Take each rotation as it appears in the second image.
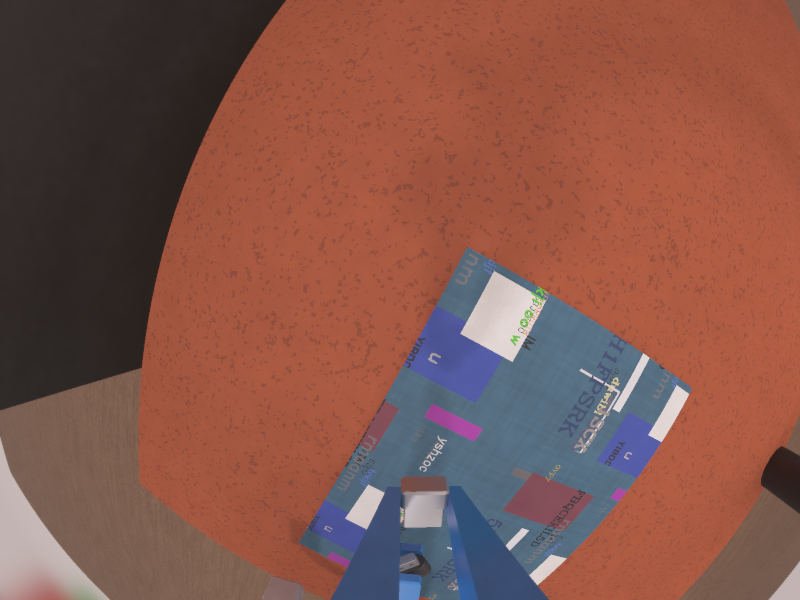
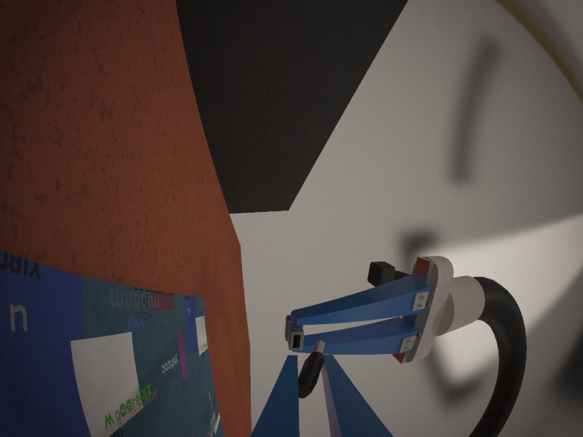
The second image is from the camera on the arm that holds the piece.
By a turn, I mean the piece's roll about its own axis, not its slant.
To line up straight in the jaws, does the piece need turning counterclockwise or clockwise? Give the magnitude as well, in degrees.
counterclockwise, 21°
